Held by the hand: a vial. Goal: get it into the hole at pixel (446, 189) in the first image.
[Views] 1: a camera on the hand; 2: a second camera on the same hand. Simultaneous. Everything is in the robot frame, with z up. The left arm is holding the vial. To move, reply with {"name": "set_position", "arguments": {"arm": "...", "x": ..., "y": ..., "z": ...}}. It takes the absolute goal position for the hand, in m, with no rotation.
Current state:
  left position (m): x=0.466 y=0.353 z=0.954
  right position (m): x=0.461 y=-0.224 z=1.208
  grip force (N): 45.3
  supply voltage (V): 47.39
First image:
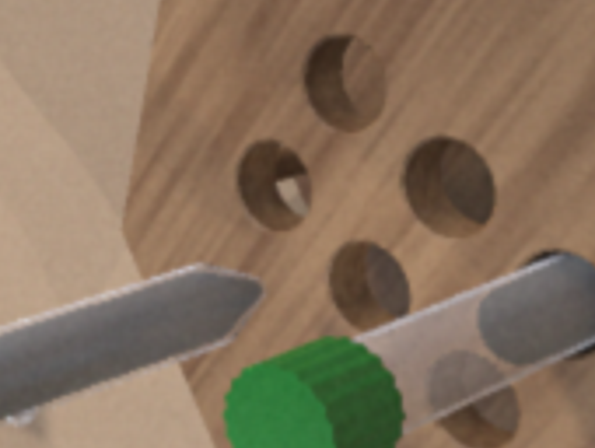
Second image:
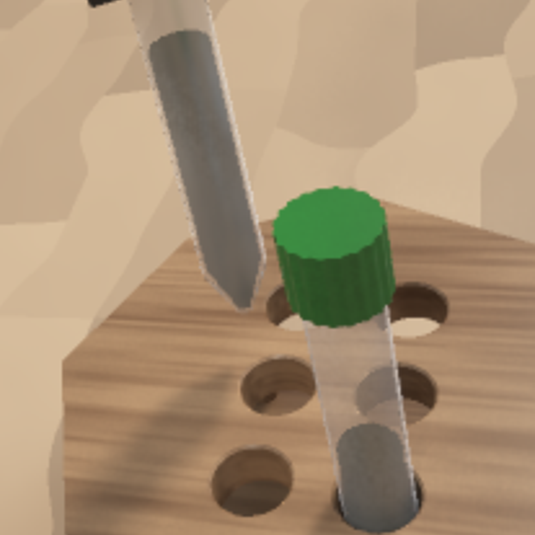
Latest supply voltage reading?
47.39 V
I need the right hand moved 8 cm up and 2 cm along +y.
{"name": "set_position", "arguments": {"arm": "right", "x": 0.461, "y": -0.204, "z": 1.288}}
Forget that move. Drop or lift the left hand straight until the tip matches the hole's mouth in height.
{"name": "set_position", "arguments": {"arm": "left", "x": 0.466, "y": 0.353, "z": 0.946}}
